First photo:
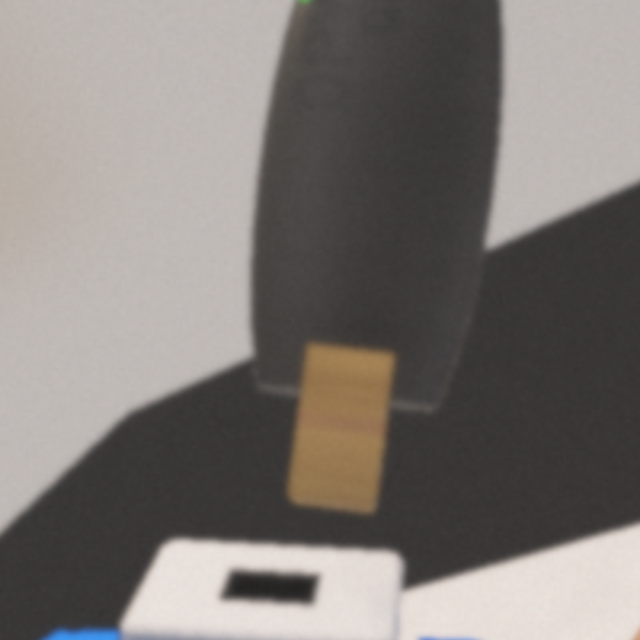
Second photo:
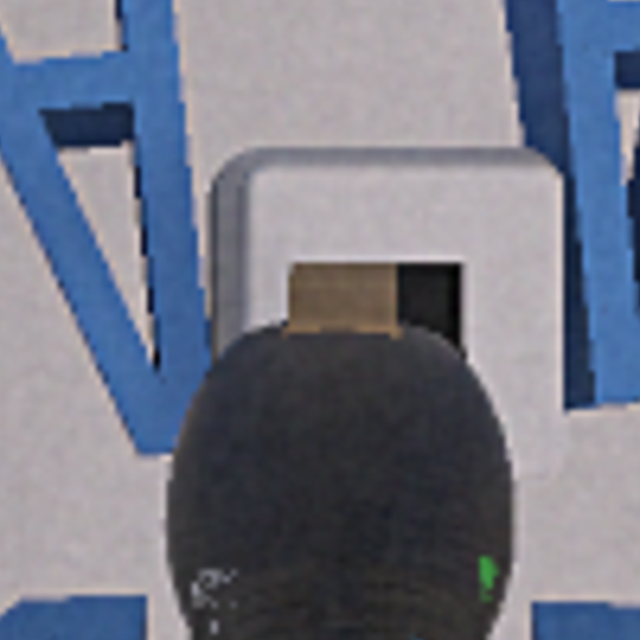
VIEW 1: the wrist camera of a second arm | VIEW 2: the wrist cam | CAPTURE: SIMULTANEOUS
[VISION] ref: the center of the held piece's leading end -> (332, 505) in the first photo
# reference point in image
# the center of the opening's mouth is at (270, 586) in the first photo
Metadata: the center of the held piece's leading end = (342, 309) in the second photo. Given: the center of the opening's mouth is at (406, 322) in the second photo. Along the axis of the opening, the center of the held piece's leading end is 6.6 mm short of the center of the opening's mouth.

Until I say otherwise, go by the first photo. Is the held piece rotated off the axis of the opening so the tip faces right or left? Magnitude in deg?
Left, 6°
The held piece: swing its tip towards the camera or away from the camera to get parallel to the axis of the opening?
Away
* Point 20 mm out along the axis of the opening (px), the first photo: (277, 310)
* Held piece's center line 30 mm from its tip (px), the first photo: (387, 87)
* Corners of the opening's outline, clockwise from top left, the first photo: (232, 569), (318, 573), (311, 604), (220, 599)
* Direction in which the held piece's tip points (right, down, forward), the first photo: [-0.13, 0.99, -0.06]
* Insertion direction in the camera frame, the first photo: [-0.02, 0.96, 0.29]
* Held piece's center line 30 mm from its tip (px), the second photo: (340, 537)
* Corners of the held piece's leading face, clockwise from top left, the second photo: (290, 260), (395, 261), (394, 359), (289, 358)
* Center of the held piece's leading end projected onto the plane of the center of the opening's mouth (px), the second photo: (333, 310)
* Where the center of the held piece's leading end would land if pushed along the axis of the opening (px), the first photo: (329, 593)
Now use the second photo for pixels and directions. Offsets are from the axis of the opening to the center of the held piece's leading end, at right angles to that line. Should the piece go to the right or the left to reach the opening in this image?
The right
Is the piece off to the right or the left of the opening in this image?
The left
